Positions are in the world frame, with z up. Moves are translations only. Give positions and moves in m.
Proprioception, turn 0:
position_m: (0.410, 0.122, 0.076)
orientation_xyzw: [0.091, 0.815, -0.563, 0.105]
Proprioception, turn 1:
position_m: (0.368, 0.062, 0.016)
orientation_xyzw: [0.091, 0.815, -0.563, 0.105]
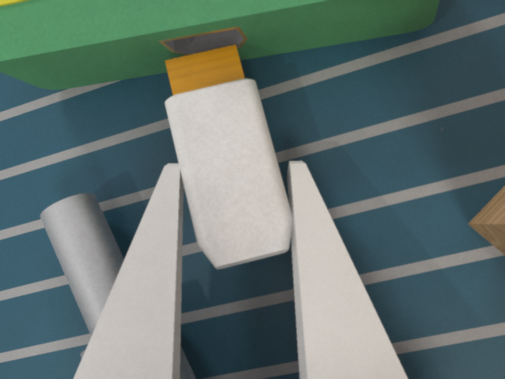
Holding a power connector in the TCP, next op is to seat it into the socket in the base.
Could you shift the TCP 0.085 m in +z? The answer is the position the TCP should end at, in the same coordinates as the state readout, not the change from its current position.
(0.368, 0.062, 0.101)
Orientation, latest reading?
[0.091, 0.815, -0.563, 0.105]
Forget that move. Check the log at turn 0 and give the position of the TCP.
(0.410, 0.122, 0.076)
